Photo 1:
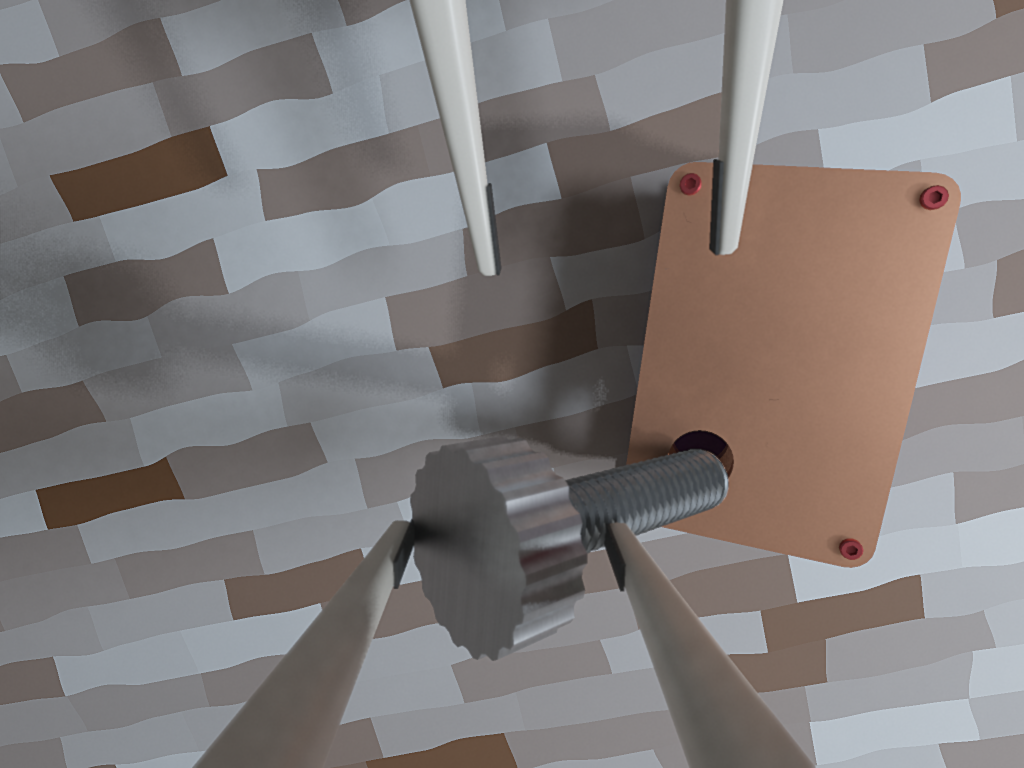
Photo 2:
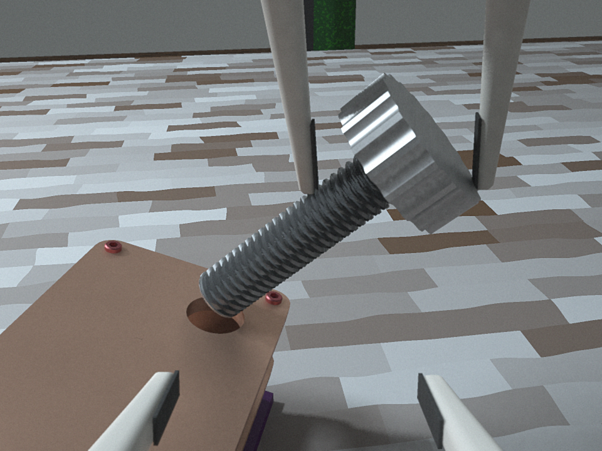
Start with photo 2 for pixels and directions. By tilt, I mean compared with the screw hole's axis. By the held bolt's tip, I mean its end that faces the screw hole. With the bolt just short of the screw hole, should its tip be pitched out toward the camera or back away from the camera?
Out toward the camera
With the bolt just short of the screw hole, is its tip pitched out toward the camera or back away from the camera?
Back away from the camera
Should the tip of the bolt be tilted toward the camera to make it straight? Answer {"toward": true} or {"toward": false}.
{"toward": true}
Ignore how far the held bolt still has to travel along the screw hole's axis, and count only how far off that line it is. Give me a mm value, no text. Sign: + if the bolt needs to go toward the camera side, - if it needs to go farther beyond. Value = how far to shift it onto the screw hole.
3.6
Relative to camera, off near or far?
Far
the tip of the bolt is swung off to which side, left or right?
left
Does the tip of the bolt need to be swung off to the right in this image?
Yes.
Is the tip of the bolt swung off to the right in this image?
No.
